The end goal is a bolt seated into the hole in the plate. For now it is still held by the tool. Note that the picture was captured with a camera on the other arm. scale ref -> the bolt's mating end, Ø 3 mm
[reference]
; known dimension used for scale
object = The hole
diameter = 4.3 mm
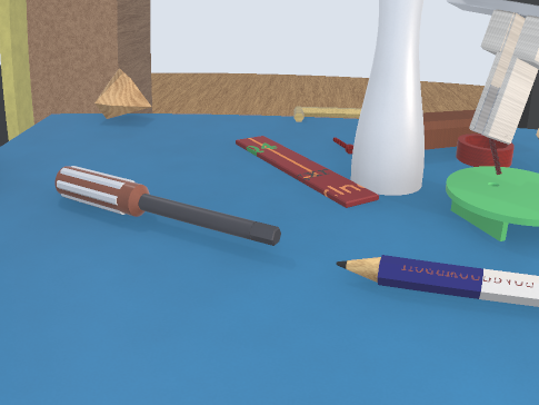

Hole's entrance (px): [493, 184]
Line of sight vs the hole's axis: 71°
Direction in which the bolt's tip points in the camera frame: [0.19, 0.98, -0.07]
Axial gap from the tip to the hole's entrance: 4.8 mm
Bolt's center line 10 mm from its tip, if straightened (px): [502, 154]
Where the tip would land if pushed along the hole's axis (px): [497, 183]
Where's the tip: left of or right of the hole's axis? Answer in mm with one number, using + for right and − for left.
+1.9
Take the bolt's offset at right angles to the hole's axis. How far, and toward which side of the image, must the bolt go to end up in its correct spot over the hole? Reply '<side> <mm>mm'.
left 1.9mm
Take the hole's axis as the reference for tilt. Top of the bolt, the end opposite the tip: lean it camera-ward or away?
Camera-ward
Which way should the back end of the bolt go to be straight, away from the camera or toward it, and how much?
Toward the camera, 24 degrees.
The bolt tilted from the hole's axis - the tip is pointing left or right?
Right
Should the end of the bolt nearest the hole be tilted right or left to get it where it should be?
left
